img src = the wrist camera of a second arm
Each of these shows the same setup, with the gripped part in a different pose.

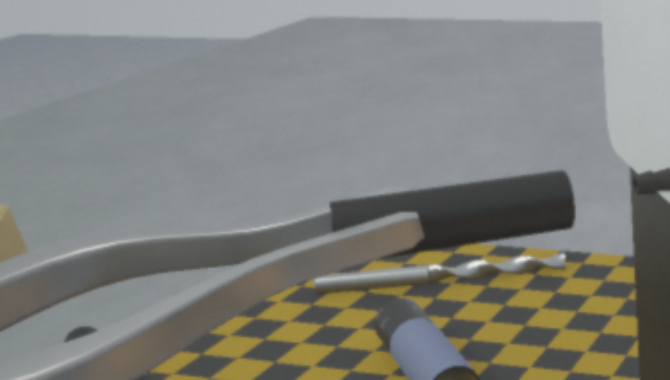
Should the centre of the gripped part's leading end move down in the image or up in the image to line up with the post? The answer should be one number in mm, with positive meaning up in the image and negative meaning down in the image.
0.7
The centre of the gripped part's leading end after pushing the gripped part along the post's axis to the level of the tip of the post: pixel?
[637, 188]

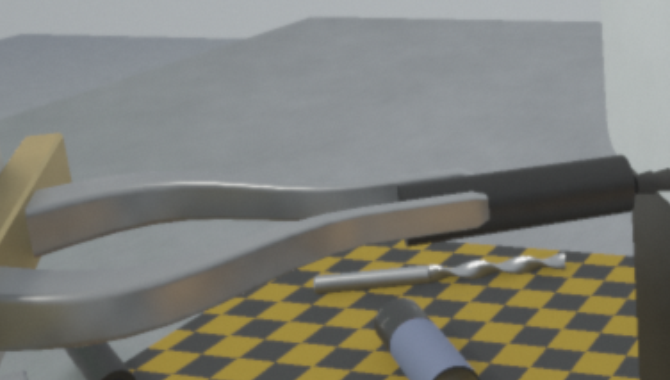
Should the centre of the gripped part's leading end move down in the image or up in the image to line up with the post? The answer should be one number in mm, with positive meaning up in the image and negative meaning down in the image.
-0.5
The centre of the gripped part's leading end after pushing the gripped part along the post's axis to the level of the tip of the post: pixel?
[637, 181]

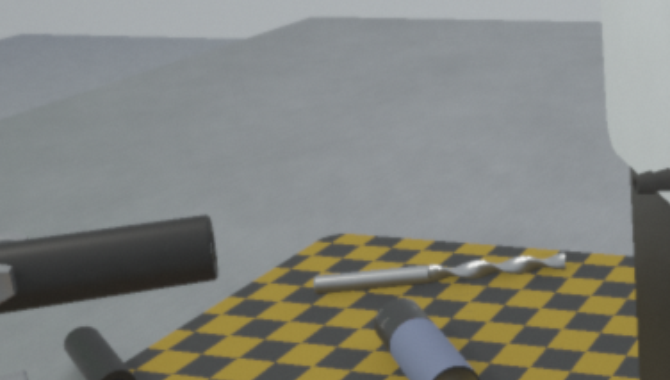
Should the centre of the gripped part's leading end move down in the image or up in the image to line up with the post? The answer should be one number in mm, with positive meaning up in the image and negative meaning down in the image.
0.0
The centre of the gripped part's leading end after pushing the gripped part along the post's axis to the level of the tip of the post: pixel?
[635, 184]

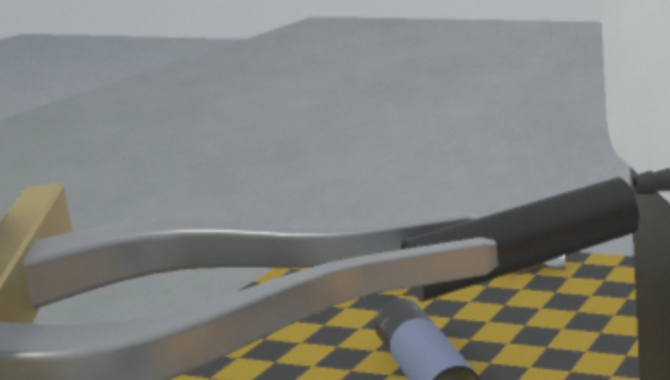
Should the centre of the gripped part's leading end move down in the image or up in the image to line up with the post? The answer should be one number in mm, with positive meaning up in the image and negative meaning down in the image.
3.0
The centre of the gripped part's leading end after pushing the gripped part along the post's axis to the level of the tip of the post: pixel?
[640, 202]

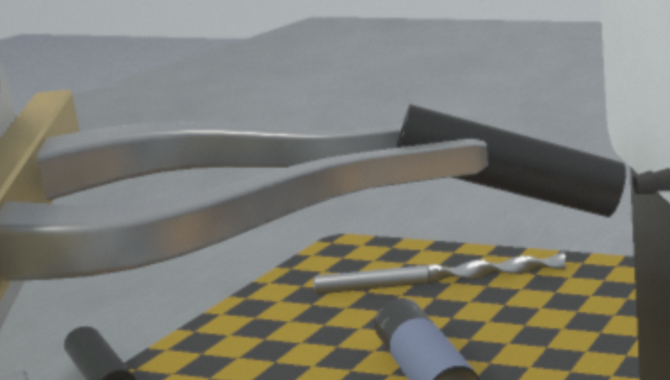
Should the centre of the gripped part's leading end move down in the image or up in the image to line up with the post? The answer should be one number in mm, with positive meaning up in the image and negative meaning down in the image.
0.4
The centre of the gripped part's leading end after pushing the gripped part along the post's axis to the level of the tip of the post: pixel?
[631, 188]

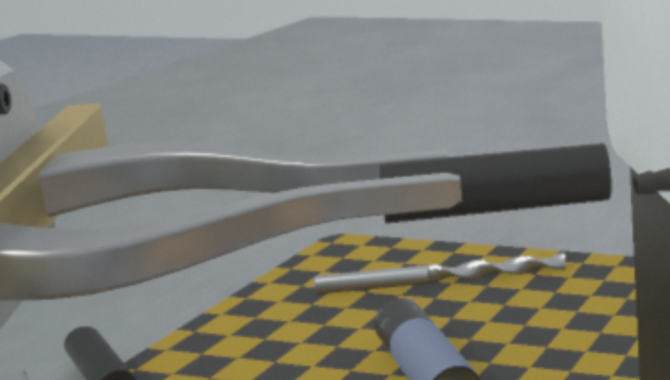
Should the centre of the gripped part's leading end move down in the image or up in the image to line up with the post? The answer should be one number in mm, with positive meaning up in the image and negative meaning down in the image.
-2.9
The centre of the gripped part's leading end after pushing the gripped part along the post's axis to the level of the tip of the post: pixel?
[629, 168]

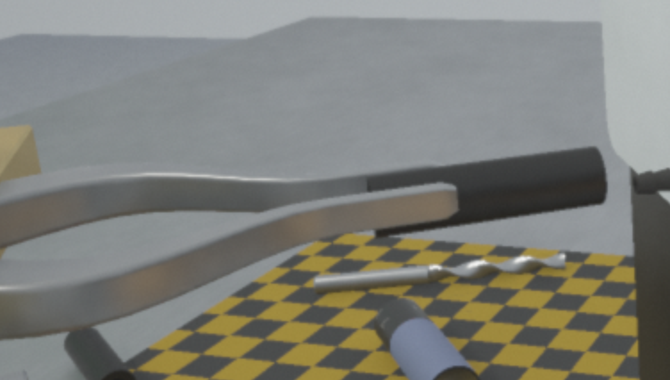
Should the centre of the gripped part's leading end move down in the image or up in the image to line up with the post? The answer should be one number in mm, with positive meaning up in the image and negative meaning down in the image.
-2.4
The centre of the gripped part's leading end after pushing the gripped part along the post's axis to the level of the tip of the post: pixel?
[634, 169]

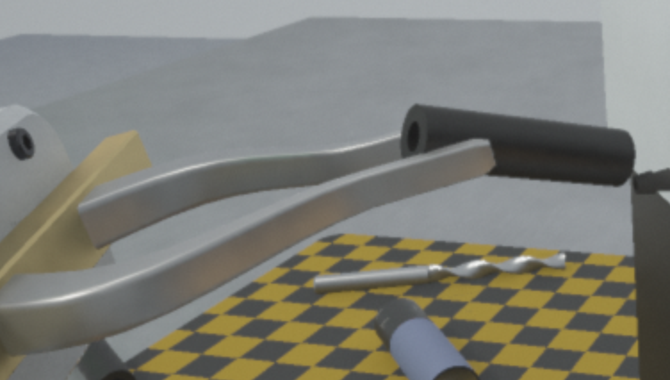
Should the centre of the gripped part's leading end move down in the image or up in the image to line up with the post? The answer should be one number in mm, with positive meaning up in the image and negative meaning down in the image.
-4.7
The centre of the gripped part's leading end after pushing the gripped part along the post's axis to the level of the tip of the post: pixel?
[631, 156]
